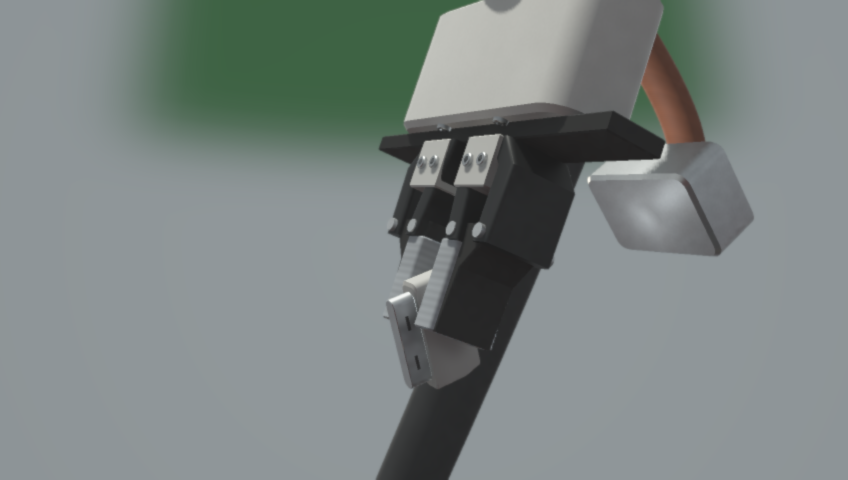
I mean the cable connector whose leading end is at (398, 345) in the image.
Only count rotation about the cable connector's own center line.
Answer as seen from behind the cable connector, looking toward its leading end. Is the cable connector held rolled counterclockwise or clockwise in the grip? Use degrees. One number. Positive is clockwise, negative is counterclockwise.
-6
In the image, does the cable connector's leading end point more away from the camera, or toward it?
toward
